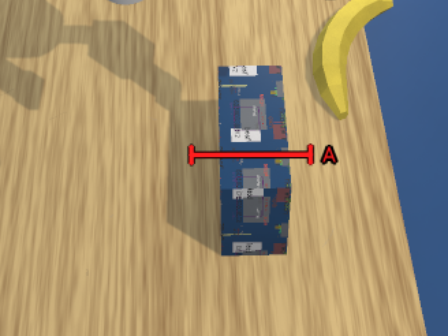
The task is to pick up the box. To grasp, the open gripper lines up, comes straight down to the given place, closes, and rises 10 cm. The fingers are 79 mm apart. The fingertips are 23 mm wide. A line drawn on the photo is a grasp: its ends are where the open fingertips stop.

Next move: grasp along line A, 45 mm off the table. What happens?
It's held firmly, and lifts cleanly.
